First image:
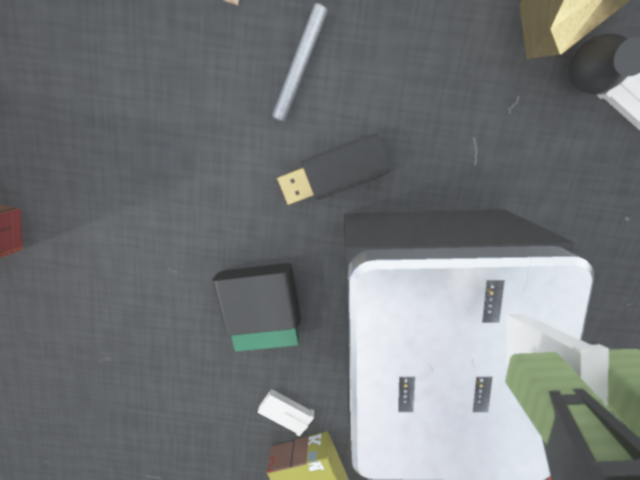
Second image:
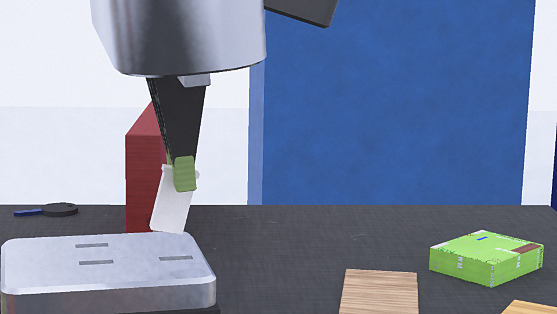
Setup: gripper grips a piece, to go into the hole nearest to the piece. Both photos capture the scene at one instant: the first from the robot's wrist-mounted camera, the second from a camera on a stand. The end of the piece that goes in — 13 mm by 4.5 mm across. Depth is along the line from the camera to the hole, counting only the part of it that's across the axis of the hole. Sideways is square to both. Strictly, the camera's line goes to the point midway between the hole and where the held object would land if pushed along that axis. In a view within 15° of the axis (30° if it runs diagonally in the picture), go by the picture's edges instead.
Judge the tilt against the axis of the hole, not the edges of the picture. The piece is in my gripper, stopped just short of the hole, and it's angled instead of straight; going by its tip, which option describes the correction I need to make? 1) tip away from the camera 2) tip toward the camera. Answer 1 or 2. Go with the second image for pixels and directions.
2
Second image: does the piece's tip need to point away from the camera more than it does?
no
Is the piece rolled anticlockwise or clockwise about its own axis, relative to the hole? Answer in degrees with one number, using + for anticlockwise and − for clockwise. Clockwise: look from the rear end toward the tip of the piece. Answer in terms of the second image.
0
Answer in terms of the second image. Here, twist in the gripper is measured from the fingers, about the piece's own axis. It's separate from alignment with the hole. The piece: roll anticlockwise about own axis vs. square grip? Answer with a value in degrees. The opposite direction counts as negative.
0
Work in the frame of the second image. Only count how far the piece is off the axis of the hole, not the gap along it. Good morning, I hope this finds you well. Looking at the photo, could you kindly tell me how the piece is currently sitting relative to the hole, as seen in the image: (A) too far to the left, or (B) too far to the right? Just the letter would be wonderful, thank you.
A
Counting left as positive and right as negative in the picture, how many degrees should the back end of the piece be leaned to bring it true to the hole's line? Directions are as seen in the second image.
14°
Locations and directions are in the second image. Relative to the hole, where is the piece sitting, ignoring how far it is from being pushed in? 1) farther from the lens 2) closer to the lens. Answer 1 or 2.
2
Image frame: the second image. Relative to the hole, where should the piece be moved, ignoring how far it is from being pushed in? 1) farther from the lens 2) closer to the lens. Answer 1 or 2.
1
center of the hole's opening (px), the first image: (493, 302)
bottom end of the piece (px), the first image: (514, 338)
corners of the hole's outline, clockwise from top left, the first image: (486, 280), (505, 279), (499, 323), (481, 323)
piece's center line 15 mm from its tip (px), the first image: (553, 362)
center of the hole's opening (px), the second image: (175, 258)
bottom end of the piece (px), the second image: (165, 230)
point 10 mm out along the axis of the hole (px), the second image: (176, 234)
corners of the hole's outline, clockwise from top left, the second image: (158, 257), (191, 255), (193, 259), (160, 260)
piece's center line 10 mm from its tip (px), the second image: (171, 207)
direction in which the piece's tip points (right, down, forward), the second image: [-0.26, 0.94, 0.21]
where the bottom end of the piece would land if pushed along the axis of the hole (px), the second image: (165, 259)
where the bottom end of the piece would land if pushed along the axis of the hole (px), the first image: (494, 315)
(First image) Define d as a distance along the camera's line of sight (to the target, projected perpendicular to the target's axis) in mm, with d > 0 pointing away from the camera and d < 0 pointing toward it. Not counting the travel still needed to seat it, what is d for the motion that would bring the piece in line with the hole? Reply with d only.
-3.8
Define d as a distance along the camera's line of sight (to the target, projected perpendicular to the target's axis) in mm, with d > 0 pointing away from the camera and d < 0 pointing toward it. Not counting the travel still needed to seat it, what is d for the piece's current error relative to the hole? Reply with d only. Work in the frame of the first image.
3.8
